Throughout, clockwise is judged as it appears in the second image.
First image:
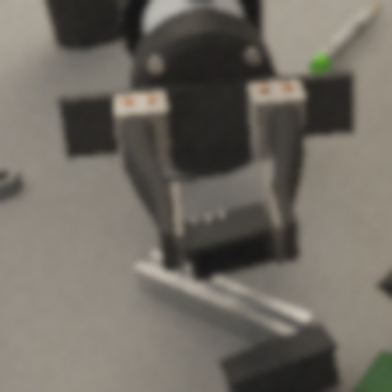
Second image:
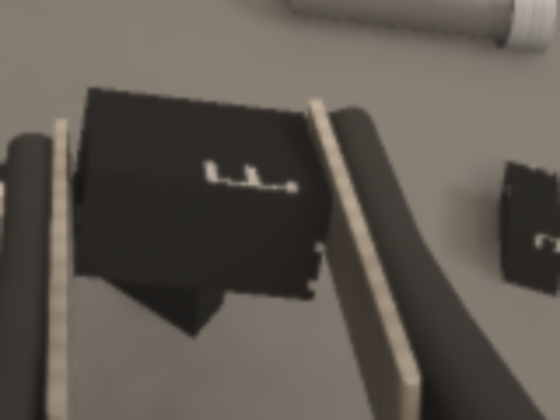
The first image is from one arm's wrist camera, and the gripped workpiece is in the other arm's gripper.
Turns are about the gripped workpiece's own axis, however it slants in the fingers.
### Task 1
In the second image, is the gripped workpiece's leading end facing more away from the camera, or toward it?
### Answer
Away
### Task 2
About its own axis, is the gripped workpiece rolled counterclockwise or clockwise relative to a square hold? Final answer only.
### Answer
Clockwise
